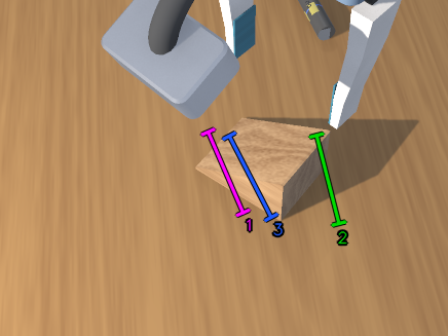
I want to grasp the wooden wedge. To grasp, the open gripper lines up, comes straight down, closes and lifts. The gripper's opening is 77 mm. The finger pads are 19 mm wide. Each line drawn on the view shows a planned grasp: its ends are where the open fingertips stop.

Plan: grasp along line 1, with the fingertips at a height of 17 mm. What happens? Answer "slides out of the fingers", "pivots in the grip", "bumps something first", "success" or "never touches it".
slides out of the fingers
